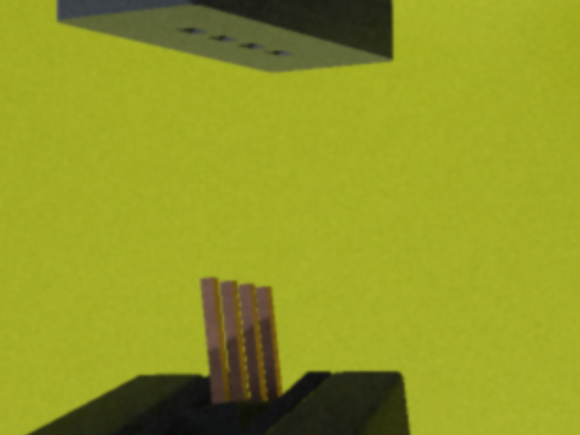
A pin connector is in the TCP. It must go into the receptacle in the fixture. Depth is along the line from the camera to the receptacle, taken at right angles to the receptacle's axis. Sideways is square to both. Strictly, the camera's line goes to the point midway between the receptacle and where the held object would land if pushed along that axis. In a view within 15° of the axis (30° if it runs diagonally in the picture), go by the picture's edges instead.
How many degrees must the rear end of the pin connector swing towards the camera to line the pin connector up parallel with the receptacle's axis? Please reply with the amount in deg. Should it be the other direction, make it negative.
-5
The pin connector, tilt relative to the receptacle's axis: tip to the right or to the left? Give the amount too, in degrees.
left, 5°
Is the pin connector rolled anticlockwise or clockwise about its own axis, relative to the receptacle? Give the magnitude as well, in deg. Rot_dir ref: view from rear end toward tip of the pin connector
clockwise, 18°
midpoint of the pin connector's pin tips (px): (237, 282)
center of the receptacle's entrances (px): (237, 42)
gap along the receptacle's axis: 15.5 mm
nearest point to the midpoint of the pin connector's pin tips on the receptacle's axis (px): (237, 282)
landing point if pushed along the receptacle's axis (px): (237, 42)
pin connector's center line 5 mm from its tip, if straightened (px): (237, 361)
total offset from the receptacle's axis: 0.0 mm
